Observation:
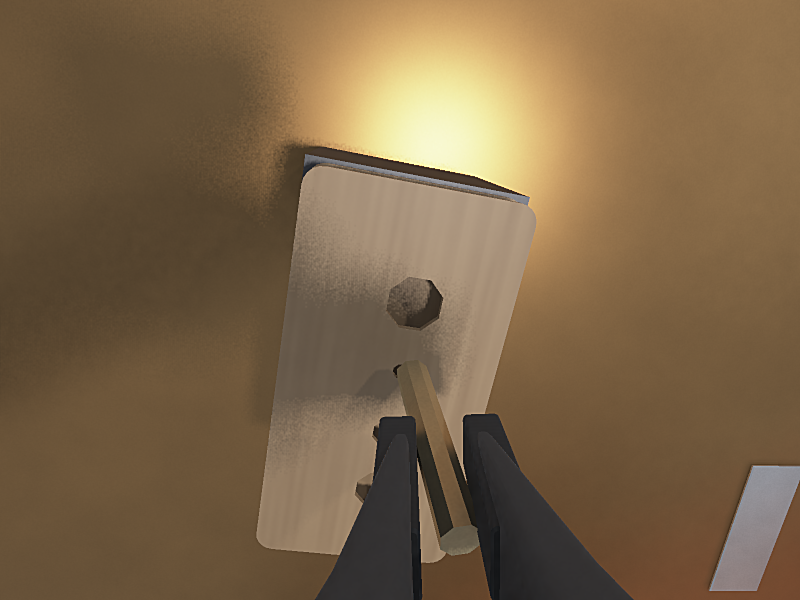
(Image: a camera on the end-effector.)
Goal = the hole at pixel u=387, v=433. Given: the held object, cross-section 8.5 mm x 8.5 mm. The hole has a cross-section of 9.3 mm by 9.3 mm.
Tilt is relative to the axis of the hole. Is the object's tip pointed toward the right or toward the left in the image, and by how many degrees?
Toward the left, 3°
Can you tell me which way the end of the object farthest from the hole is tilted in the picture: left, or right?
Right
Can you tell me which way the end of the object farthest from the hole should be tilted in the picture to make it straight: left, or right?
Left
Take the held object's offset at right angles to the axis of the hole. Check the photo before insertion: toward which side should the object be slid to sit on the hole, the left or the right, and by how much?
The left, 10.1 mm
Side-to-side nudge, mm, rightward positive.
-10.1 mm
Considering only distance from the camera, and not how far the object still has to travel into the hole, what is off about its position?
It is too close to the camera
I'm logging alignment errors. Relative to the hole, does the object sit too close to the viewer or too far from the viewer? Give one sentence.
It sits too close to the viewer.
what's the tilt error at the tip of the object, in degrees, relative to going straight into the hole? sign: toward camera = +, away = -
+11°
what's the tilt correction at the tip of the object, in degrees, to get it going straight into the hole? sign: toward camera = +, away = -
-11°
